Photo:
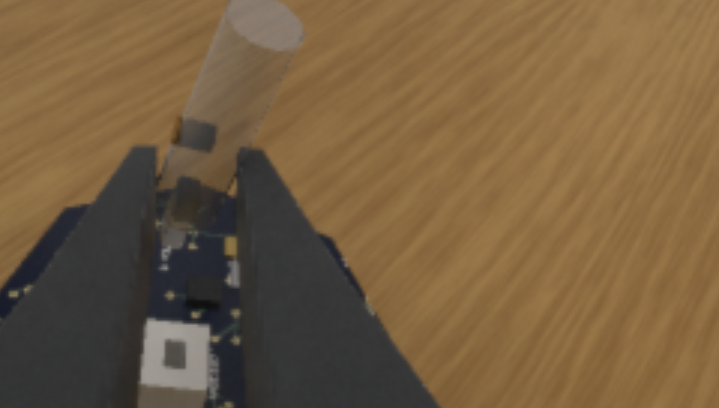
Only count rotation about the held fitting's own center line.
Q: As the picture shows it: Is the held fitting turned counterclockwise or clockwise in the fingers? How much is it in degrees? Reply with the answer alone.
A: 0°
